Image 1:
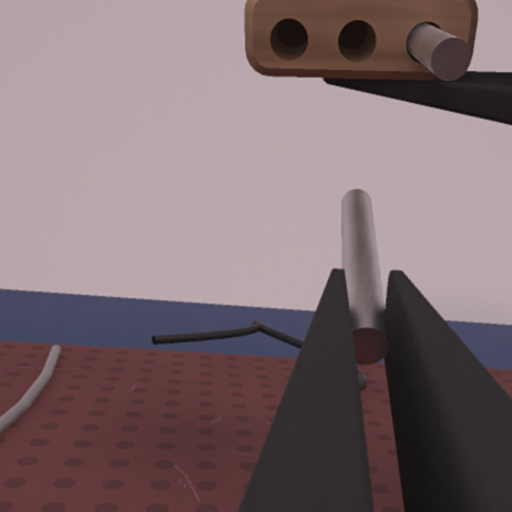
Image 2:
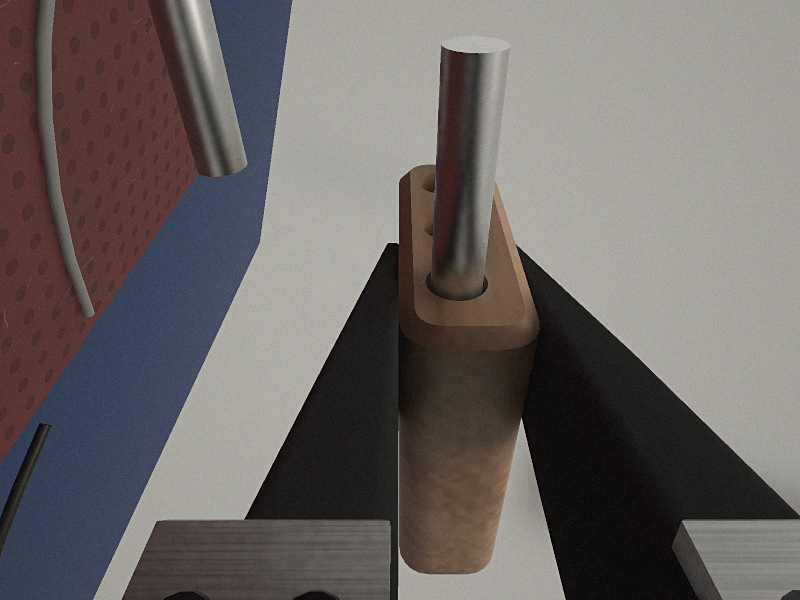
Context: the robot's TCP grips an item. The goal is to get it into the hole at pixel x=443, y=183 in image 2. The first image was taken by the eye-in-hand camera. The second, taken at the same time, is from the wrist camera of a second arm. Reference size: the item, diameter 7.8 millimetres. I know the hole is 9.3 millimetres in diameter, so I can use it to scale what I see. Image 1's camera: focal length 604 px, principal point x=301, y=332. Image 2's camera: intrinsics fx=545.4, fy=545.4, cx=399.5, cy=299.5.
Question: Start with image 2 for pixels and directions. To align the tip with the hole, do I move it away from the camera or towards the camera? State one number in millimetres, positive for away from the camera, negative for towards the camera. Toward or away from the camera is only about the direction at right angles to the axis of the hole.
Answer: 14.0
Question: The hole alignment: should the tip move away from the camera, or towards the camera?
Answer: Away
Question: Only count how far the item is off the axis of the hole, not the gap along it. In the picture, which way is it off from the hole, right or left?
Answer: left
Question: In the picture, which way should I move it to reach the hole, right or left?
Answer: right
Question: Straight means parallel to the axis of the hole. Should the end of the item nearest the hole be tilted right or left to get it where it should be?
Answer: left
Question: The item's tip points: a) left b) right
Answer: b
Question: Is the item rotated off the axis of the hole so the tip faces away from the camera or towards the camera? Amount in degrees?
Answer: 1.8 degrees towards
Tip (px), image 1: x=356, y=203
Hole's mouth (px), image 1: x=289, y=39
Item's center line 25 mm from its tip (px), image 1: x=359, y=245
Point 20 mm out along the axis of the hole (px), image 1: x=285, y=48
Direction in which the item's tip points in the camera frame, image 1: [0.05, -0.56, 0.83]
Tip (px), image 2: x=222, y=166
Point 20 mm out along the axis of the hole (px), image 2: x=448, y=78
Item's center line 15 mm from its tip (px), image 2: x=196, y=66
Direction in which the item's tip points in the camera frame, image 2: [0.05, 0.80, 0.60]
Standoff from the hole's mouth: 11.7 mm
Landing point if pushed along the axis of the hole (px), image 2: x=236, y=230
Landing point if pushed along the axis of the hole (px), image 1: x=354, y=189
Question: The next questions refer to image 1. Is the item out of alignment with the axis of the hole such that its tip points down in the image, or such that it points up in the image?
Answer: Up
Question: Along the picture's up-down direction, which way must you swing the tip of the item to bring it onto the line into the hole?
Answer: Downward
